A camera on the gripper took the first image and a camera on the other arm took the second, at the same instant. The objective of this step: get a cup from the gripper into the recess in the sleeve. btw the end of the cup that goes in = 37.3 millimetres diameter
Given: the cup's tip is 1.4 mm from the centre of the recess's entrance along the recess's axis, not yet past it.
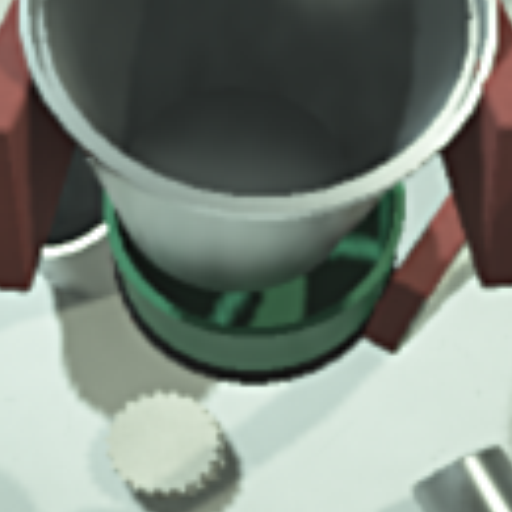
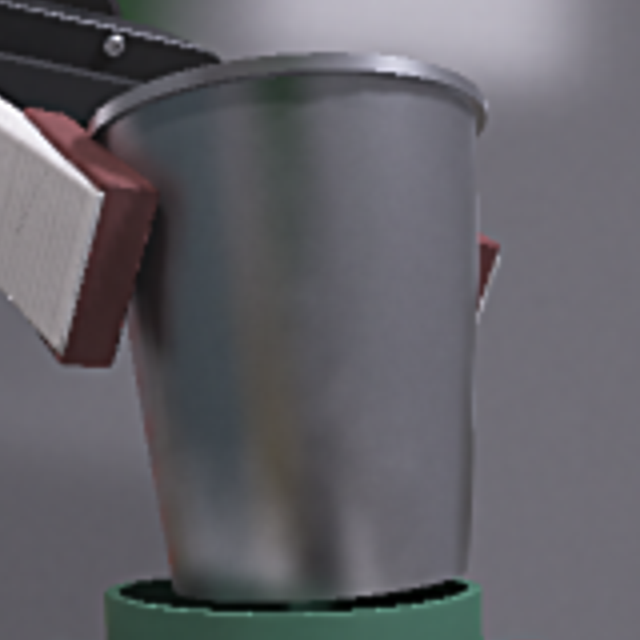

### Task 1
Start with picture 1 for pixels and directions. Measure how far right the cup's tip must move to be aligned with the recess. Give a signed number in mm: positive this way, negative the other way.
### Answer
2.8
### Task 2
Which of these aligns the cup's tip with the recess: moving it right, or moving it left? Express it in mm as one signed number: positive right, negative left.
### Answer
2.8
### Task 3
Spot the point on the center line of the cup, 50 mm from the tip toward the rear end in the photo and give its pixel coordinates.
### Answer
(255, 33)
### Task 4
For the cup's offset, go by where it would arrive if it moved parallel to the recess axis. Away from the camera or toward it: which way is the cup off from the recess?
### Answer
away
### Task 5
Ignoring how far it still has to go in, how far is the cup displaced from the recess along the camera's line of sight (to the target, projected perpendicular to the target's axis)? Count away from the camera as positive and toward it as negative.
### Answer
+2.2 mm
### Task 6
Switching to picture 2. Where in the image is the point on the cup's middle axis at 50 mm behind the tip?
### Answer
(292, 195)
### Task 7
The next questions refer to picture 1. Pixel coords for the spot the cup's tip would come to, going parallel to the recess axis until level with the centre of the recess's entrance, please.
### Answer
(236, 187)
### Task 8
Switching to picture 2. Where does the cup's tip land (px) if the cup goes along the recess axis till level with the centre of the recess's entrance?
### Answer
(322, 589)
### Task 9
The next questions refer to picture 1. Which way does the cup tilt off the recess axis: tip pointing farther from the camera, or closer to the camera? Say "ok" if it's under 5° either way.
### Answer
ok
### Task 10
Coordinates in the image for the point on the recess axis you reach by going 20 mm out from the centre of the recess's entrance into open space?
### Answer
(254, 149)
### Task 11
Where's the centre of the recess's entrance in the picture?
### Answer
(254, 199)
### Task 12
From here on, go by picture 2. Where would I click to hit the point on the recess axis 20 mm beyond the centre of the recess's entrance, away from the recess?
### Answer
(292, 434)
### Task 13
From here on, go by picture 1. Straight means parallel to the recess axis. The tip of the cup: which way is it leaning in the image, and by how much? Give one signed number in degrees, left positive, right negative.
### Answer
4°
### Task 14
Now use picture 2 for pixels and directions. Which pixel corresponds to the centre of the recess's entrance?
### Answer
(293, 590)
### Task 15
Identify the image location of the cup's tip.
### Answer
(322, 579)
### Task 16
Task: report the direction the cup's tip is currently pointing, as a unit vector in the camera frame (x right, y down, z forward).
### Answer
[0.07, 0.97, -0.25]
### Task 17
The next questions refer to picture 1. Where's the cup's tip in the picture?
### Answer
(236, 184)
